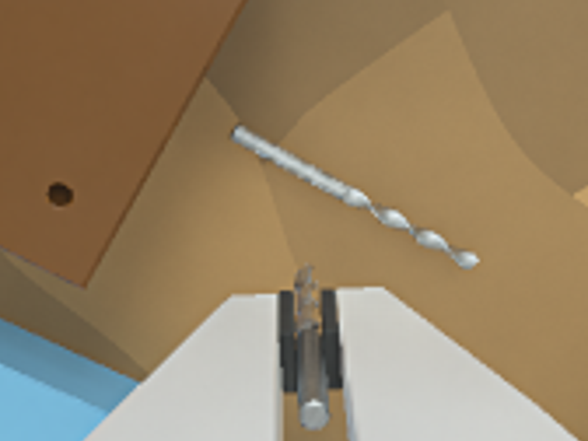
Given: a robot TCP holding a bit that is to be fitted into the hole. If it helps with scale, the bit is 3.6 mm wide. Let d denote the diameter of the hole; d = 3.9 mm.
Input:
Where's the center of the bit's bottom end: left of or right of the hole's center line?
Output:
Right

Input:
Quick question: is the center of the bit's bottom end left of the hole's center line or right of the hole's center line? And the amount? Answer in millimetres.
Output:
Right, 40.8 mm

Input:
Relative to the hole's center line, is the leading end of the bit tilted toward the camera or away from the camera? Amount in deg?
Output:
Away, 4 deg

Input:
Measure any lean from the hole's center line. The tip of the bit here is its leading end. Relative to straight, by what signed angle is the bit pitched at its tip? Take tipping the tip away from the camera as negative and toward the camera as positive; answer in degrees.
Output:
-4°

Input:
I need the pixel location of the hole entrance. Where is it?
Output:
(59, 195)

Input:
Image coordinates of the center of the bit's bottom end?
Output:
(305, 271)

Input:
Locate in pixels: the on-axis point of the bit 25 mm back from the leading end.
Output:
(308, 325)

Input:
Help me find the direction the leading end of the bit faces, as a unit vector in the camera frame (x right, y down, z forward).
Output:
[-0.09, -0.31, 0.95]

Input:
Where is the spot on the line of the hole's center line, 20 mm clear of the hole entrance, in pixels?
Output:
(32, 238)

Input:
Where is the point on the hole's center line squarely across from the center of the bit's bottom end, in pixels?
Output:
(49, 212)

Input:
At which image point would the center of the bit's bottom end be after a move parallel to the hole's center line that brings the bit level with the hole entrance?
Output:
(304, 253)
